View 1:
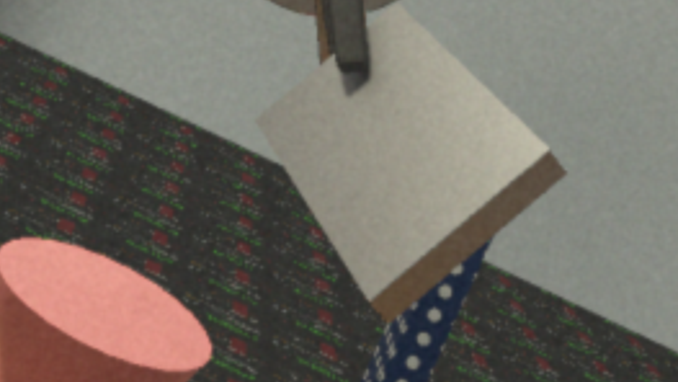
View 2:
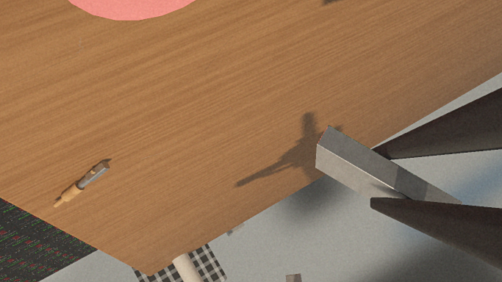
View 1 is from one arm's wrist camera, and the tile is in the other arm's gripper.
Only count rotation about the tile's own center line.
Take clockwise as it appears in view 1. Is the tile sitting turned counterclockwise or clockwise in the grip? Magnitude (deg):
Counterclockwise, 31°
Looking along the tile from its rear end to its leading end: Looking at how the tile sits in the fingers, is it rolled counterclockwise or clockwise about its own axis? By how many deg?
Clockwise, 31°
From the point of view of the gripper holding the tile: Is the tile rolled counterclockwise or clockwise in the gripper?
Clockwise
